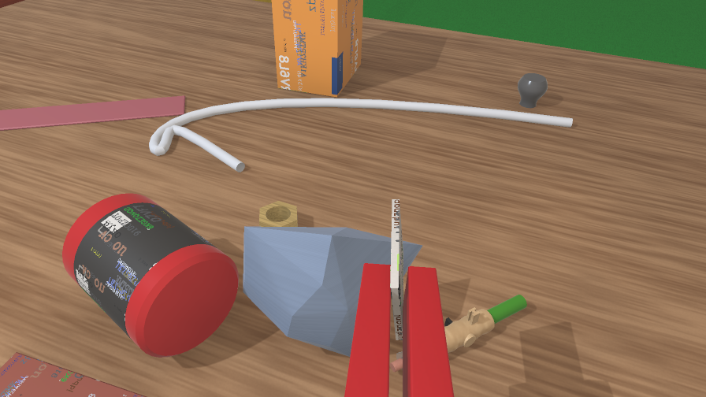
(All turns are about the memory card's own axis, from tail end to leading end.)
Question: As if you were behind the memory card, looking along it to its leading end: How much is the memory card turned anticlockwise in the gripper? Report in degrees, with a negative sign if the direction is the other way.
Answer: 7.8

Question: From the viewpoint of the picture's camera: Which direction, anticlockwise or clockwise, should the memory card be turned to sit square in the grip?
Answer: Clockwise

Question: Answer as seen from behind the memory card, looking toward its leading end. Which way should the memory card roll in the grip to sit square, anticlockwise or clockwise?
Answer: Clockwise

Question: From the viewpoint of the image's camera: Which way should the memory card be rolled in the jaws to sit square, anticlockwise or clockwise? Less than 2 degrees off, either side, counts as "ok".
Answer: Clockwise
